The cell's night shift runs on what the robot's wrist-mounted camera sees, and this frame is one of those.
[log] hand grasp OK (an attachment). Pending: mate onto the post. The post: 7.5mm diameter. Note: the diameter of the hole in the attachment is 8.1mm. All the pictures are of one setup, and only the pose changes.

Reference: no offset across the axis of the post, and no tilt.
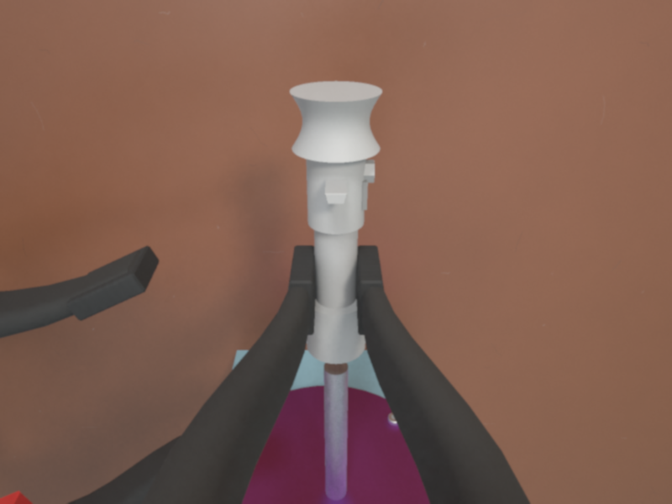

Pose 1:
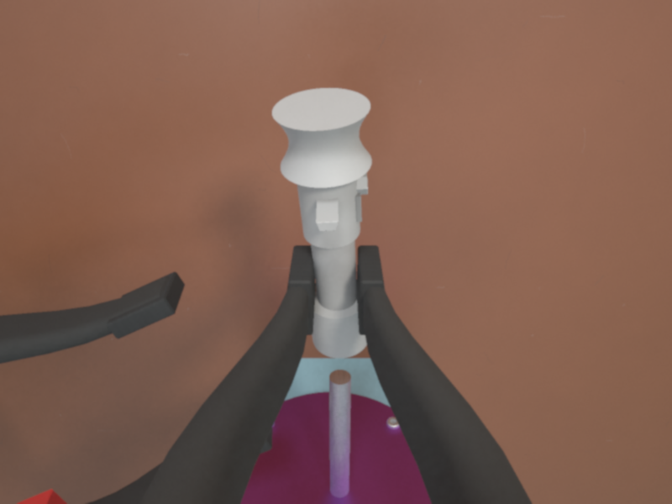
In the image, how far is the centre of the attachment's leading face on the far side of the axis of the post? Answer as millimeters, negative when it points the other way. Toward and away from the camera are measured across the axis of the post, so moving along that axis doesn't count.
-8
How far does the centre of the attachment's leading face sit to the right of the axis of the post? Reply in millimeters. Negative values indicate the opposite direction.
0
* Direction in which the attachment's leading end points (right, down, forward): [0.06, 0.77, 0.64]

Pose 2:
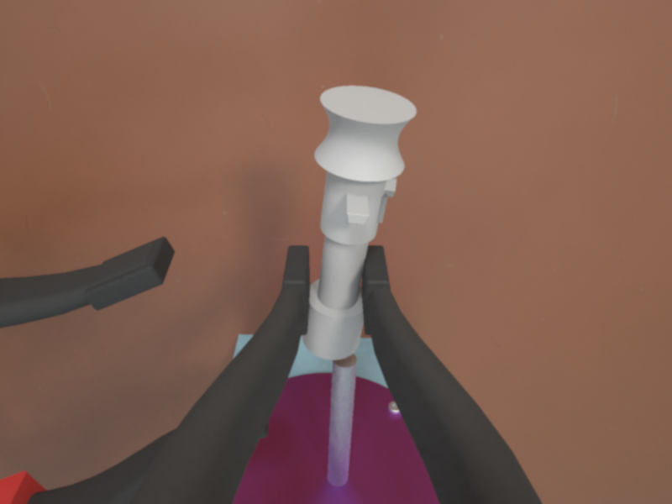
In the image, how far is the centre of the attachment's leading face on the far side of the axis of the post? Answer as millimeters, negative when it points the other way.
1
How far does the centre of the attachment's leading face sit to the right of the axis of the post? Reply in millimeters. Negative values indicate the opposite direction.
-5
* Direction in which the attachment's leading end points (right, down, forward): [-0.12, 0.79, 0.60]

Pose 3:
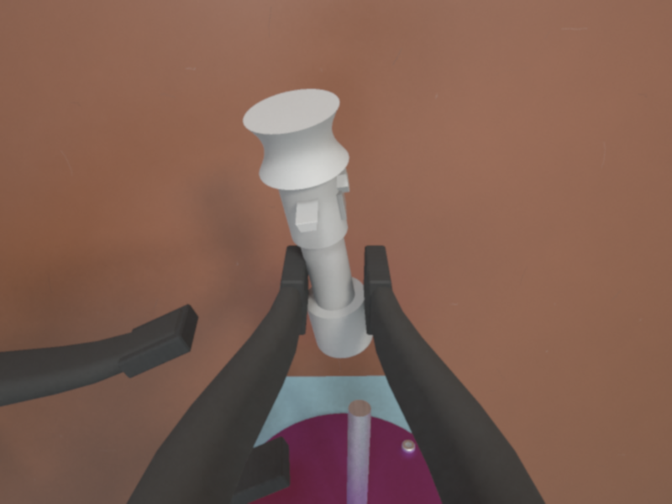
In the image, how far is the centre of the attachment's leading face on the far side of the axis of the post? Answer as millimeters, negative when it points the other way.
2
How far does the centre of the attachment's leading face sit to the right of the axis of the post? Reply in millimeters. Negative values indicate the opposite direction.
-5
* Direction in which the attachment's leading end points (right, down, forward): [0.17, 0.76, 0.63]

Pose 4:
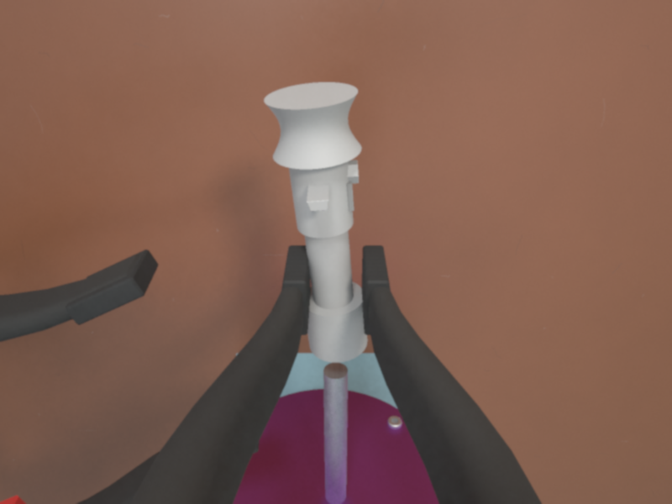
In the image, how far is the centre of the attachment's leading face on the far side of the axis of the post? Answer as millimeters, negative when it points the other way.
2
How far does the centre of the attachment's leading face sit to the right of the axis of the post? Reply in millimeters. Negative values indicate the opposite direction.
1
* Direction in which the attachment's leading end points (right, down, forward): [0.09, 0.84, 0.53]

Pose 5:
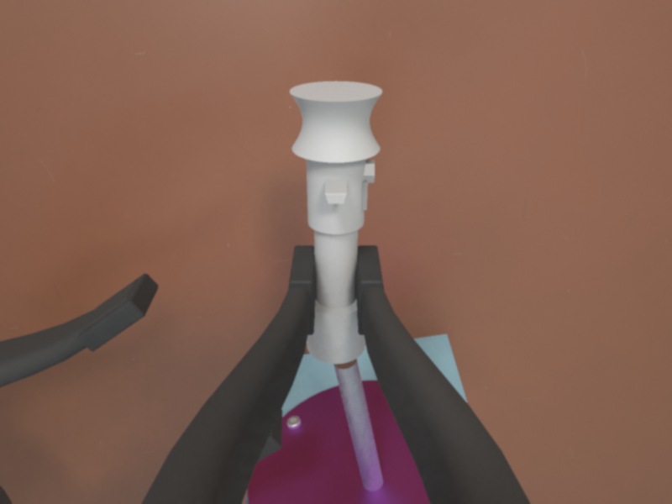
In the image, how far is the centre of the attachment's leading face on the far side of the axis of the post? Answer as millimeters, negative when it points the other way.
-4
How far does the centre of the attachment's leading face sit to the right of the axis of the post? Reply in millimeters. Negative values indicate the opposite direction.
-2
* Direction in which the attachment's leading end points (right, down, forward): [0.00, 0.87, 0.49]

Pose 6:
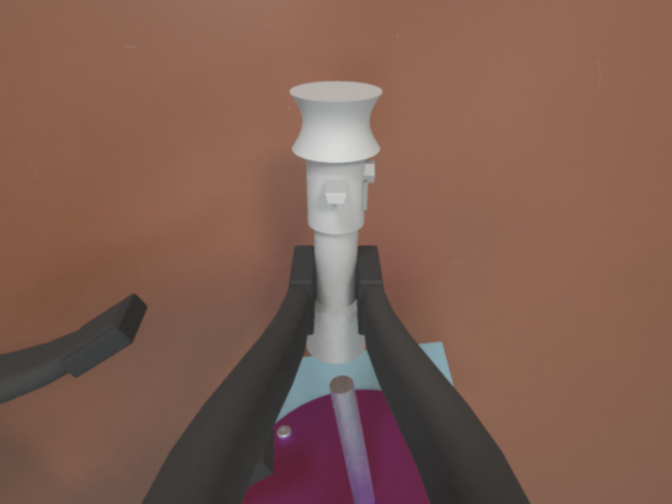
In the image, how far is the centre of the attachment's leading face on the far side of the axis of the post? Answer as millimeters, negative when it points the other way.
4
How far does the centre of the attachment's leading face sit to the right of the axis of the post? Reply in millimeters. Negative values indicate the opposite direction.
1
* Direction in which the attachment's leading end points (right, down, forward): [0.00, 0.87, 0.49]

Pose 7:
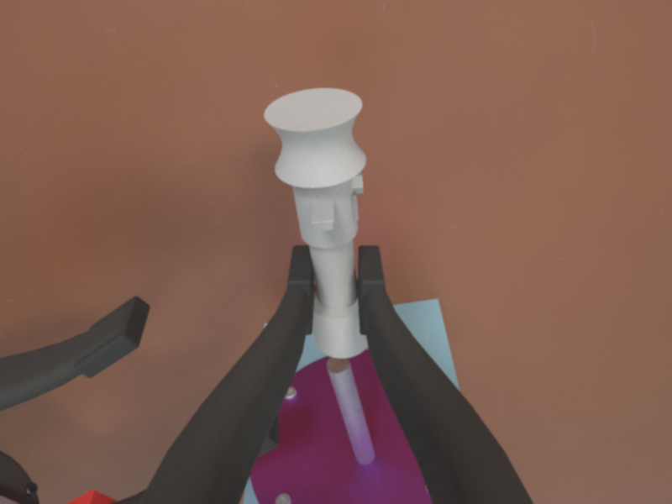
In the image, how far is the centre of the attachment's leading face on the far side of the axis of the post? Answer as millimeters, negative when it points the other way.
-1
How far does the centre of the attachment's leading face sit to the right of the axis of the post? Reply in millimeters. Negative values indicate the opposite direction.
4
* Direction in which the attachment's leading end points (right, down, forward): [0.10, 0.76, 0.64]
